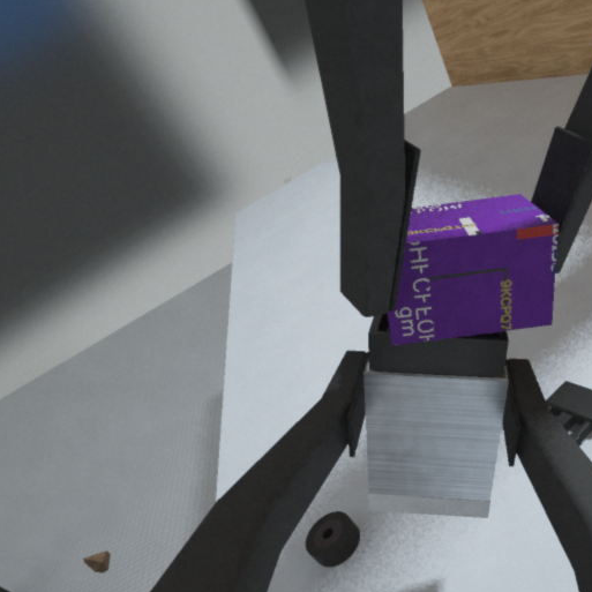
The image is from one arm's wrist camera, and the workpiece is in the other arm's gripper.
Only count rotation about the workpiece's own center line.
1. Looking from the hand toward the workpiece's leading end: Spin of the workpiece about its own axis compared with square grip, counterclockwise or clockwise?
clockwise

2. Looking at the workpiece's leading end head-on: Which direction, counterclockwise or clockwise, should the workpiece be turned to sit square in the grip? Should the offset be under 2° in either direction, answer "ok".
clockwise
